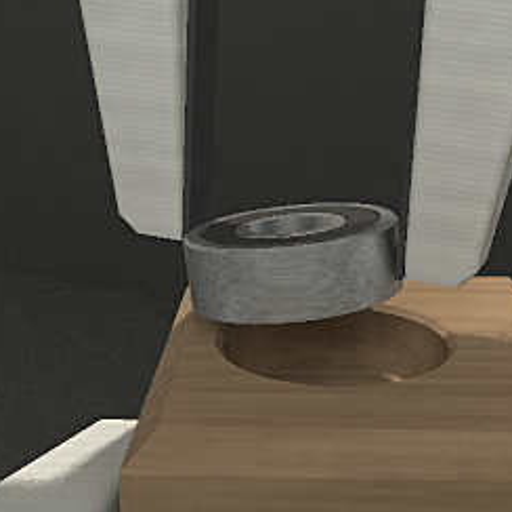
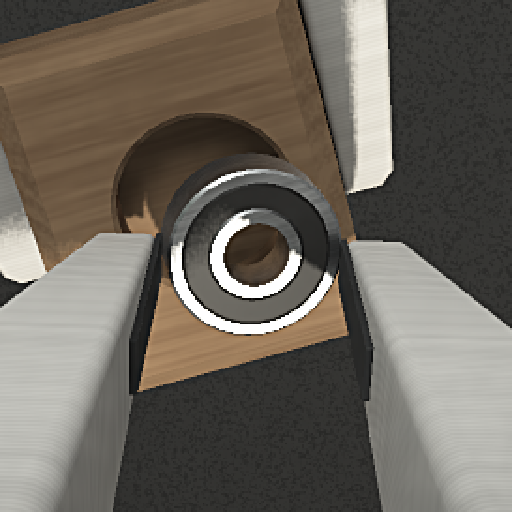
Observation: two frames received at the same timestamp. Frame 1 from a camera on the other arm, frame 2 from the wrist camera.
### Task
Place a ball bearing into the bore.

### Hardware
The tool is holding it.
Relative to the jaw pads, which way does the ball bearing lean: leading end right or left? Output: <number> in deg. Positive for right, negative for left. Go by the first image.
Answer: 11
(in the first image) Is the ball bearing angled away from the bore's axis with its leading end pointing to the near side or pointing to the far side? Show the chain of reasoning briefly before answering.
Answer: If it were straight, the ball bearing would be seen about 71° from end-on
It's seen about 76° from end-on
Its tail end leans 76 - 71 = 5° to the far side, so its leading end points to the near side
Final answer: Near side
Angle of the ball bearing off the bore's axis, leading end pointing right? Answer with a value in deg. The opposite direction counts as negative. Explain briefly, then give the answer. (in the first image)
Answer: Leading end at [297, 293]
10 mm back along its center line: [283, 168]
If it were straight, that would be at [297, 169]
The difference has a component of 14.5 px left
At about 12.96 px/mm, that's 14.5 / 12.96 = 1.1 mm
Its tail end leans asin(1.1 / 10) = 6° that way, so its leading end points right
Final answer: 6
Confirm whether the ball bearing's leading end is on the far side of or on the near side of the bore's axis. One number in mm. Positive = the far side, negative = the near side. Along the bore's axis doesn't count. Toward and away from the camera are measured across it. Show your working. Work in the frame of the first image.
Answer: The first image: leading end at [297, 293], bore at [335, 339]
The second image: leading end at [245, 235], bore at [205, 205]
Let g be the gap along the axis, d the offset away from the first image's camera, and s the offset to the right in the first image
s ≈ -3.1 mm
In the first image it looks 3.6 mm out along the axis: 0.93 g + 0.36 d + 0.01 s = 3.6
In the second image it looks 3.3 mm out along the axis: 0.28 g + 0.94 d + 0.21 s = 3.3
Solving: g = 2.6 mm, d = 3.4 mm
Final answer: 3.4
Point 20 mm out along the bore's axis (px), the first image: [339, 78]
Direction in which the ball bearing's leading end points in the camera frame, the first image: [0.09, 0.93, 0.35]
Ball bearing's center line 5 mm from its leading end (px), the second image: [255, 253]
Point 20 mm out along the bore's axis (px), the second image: [210, 271]
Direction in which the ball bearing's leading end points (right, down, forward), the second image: [-0.20, -0.35, 0.91]
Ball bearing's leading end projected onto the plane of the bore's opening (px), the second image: [244, 227]
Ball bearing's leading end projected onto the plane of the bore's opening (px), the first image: [297, 323]
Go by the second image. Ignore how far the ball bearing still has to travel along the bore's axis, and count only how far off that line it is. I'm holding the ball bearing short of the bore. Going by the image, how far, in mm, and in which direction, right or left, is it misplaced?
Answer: 3.6 mm, right
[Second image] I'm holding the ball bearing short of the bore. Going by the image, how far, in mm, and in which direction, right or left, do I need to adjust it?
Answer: 3.6 mm, left
